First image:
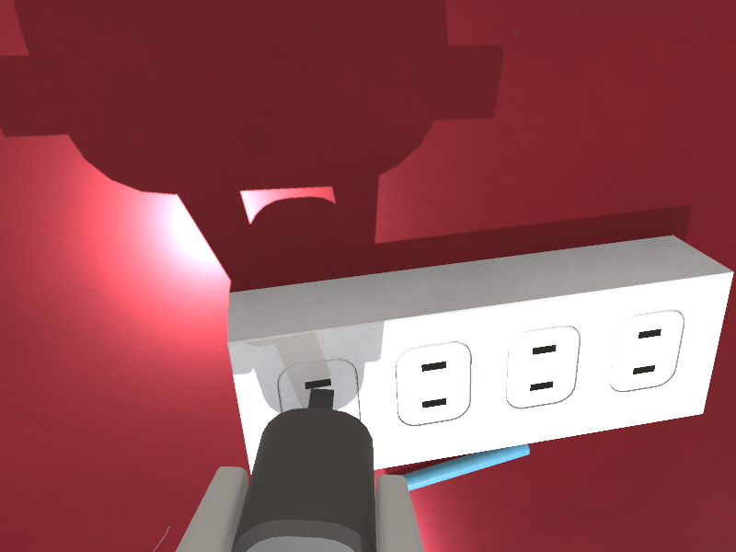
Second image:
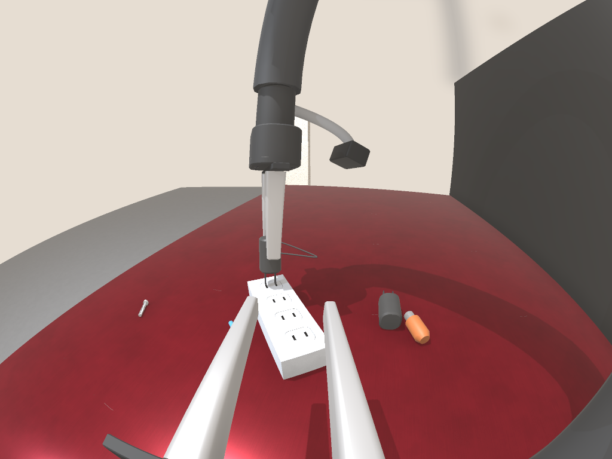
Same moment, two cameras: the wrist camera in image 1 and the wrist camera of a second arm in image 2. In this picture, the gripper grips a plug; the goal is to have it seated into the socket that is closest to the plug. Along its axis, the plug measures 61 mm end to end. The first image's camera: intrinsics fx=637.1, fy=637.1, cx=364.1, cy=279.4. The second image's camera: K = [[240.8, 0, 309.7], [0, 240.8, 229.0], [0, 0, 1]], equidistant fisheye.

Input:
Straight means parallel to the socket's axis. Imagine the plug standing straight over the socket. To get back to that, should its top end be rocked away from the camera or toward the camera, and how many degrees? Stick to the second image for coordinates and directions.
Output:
Toward the camera, 10.6 degrees.

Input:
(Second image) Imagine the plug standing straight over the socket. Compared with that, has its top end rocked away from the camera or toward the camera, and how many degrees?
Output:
Away from the camera, 10.6 degrees.

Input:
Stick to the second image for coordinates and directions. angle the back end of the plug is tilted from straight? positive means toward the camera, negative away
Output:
-10.6°

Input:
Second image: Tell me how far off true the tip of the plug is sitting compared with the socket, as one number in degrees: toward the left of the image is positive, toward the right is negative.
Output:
4.3°

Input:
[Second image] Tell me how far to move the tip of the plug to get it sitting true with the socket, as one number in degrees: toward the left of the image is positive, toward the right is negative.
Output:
-4.3°

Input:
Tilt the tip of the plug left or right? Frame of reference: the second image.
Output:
Right

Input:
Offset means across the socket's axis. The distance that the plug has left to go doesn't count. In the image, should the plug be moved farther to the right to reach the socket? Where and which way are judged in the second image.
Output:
Yes

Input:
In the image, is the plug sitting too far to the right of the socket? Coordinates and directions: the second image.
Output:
No

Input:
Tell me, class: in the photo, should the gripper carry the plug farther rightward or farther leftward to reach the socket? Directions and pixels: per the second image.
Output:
It should carry it farther rightward.

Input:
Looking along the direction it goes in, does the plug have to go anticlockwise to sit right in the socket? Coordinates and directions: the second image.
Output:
Yes

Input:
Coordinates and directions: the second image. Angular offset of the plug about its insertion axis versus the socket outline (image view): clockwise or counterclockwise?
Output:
clockwise

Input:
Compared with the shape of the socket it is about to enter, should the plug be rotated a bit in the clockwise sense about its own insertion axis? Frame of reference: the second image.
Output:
No
